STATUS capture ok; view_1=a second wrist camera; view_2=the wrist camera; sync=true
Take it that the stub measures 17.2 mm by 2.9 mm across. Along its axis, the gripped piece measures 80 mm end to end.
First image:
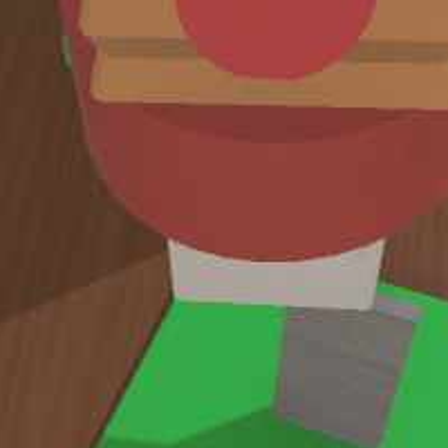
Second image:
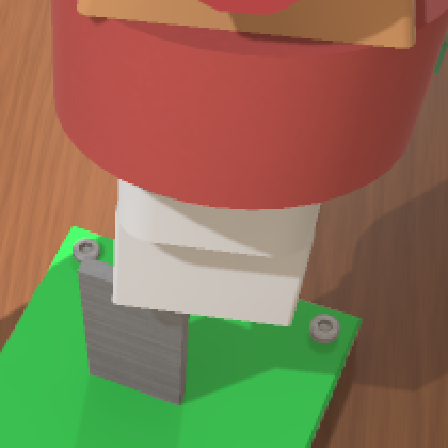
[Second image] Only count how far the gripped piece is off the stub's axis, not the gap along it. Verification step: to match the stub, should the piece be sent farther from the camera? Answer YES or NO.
YES
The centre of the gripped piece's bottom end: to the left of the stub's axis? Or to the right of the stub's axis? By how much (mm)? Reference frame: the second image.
Right, 10.5 mm
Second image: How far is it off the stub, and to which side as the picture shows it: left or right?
10.5 mm to the right
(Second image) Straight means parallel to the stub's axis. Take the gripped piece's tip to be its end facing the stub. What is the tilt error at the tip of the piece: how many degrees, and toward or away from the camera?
9° toward the camera
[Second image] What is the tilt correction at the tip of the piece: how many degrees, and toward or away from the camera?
9° away from the camera
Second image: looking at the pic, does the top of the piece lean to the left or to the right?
right
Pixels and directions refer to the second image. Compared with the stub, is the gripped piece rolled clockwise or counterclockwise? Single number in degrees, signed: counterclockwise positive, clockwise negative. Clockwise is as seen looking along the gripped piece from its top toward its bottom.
15
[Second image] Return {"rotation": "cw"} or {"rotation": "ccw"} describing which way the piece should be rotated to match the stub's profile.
{"rotation": "cw"}
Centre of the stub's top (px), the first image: [355, 295]
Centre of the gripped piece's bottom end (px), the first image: [275, 267]
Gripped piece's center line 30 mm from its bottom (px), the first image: [282, 98]
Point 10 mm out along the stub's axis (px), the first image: [368, 237]
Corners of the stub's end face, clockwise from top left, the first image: [297, 269], [422, 305], [415, 322], [289, 284]
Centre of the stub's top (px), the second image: [133, 280]
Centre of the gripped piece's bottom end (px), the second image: [204, 288]
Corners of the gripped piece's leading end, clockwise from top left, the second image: [123, 251], [295, 272], [291, 328], [111, 305]
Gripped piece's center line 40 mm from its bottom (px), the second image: [244, 16]
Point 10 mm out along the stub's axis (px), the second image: [131, 235]
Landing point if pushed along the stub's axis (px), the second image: [204, 297]
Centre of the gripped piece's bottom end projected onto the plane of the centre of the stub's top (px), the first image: [274, 278]
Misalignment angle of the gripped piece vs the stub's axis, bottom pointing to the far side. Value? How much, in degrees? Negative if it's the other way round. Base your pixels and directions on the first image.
10
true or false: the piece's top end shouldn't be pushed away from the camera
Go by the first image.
false
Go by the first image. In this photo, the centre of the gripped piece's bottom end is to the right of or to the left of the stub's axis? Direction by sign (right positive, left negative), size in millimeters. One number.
-10.8
